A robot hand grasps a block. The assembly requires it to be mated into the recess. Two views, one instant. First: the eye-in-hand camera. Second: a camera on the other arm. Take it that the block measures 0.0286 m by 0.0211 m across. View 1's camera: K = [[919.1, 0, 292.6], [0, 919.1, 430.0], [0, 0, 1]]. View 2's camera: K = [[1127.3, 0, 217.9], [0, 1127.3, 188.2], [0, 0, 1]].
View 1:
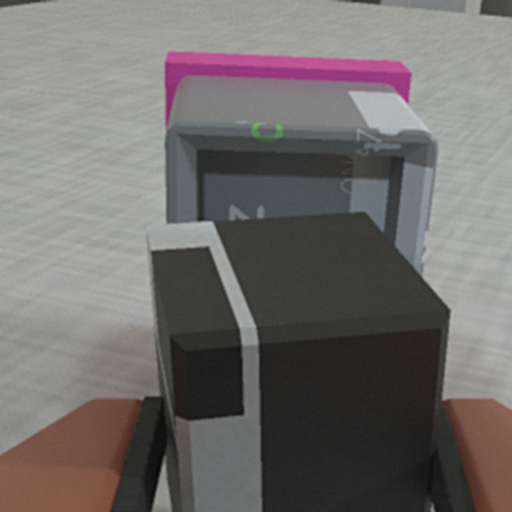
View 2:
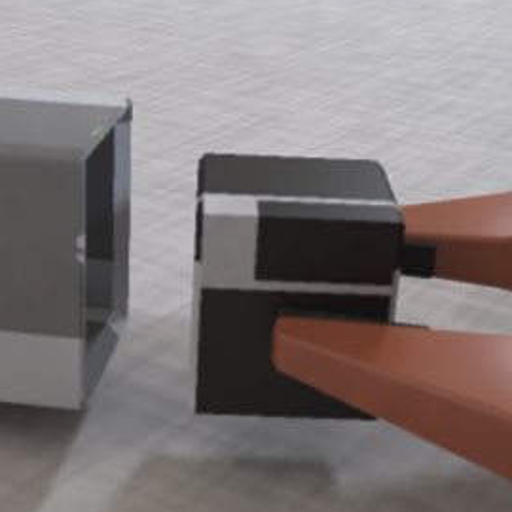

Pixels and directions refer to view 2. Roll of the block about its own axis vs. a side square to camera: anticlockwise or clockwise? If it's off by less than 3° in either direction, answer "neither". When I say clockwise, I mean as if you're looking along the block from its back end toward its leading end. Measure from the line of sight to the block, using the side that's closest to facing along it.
Anticlockwise

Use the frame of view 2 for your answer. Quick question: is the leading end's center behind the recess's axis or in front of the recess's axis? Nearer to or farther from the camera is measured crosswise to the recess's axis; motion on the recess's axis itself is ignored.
In front

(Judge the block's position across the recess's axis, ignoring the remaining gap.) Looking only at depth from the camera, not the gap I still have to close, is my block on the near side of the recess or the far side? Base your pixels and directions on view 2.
It's on the near side.

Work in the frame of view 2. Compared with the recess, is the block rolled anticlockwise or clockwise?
Anticlockwise

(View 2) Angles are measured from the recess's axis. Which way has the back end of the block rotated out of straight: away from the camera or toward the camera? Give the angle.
Away from the camera, 8°

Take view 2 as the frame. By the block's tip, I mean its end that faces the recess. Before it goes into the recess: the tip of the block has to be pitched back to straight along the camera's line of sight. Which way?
Away from the lens

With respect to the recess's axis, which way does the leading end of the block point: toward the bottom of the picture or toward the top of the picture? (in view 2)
Down

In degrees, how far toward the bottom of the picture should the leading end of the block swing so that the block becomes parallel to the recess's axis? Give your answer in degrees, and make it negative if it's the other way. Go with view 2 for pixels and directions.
-3

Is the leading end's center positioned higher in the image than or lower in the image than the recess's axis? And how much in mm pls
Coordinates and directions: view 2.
3 mm lower

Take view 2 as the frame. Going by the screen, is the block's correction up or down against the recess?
The correction is up on the screen.
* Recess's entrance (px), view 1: (295, 290)
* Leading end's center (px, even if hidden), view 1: (258, 349)
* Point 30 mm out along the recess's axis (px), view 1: (318, 420)
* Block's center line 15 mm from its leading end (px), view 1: (287, 422)
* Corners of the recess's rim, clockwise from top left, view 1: (195, 153), (408, 161), (380, 406), (196, 404)
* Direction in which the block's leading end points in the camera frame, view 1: [-0.20, -0.51, 0.84]
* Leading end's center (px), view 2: (193, 279)
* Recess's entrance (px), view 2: (109, 247)
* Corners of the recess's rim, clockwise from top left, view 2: (128, 120), (125, 311), (88, 383), (89, 169)
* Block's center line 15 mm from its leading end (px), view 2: (304, 283)
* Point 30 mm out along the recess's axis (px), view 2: (324, 267)
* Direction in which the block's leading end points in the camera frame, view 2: [-1.00, -0.04, -0.02]
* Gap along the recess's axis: 13 mm
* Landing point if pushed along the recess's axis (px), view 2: (101, 270)
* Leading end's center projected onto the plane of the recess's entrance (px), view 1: (255, 302)

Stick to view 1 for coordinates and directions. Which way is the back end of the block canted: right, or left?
It's canted right.

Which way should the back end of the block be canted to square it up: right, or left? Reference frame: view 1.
It should be canted left.
